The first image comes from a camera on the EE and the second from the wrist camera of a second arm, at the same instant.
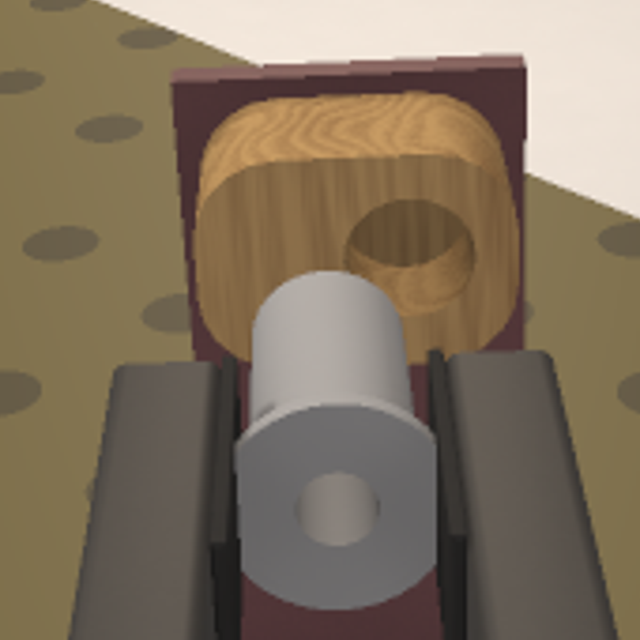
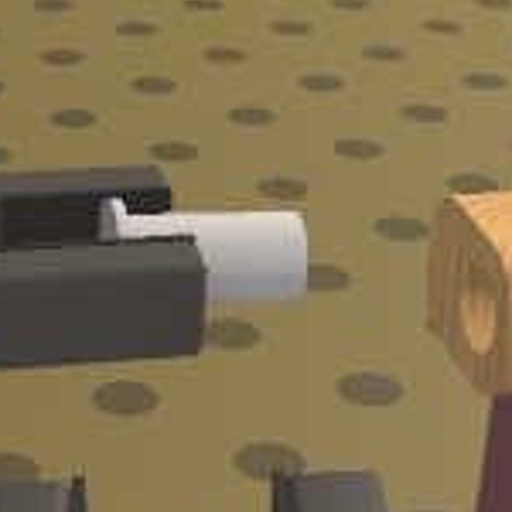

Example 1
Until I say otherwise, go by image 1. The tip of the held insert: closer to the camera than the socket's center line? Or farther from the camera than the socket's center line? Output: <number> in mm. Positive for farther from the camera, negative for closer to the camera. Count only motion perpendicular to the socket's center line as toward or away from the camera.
-7.7
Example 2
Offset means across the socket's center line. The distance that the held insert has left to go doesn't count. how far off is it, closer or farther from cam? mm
closer, 7.7 mm
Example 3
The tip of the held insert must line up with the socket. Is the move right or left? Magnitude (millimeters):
Right, 10.0 mm
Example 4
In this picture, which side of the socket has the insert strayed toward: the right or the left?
It has strayed toward the left.
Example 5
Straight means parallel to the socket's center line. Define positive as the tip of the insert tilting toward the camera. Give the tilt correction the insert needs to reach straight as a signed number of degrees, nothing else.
3
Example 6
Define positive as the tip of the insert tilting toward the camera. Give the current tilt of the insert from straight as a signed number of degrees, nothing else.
-3
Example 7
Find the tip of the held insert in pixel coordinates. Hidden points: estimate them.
[327, 339]
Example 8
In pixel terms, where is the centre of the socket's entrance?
[409, 258]
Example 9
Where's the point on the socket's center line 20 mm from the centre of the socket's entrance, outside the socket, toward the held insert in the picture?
[418, 339]
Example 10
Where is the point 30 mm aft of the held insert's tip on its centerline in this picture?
[336, 488]
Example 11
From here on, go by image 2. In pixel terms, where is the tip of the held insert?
[294, 256]
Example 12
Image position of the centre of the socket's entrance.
[477, 307]
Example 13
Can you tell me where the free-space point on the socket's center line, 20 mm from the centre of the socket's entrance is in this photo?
[371, 315]
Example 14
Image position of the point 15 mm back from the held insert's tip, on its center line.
[212, 258]
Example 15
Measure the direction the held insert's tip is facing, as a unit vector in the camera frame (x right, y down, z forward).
[0.97, -0.04, 0.23]
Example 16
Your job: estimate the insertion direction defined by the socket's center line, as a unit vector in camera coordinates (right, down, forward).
[0.98, -0.07, 0.20]
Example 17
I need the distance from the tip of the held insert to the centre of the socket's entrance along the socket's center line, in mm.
31.9 mm
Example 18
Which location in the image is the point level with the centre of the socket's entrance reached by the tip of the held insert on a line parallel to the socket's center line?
[462, 245]
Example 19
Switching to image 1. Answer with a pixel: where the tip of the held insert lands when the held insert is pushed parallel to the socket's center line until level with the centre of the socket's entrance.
[323, 208]
